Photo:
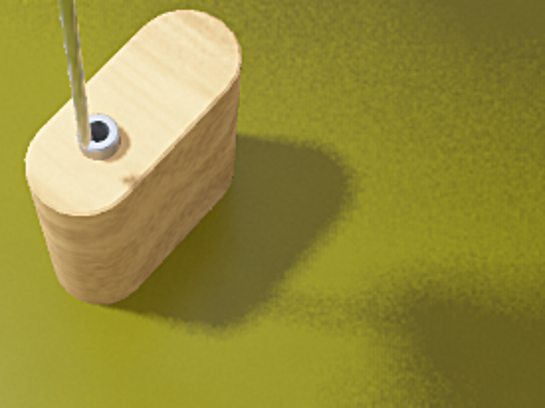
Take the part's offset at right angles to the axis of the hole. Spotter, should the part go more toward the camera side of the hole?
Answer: No

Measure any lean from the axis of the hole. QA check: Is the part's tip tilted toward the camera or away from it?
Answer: The tip is tilted 2.1° toward the camera.

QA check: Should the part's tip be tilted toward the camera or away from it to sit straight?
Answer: The tip should be tilted 2.1° away from the camera.

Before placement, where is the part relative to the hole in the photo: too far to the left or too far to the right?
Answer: It's too far to the left.

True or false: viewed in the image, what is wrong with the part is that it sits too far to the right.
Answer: False
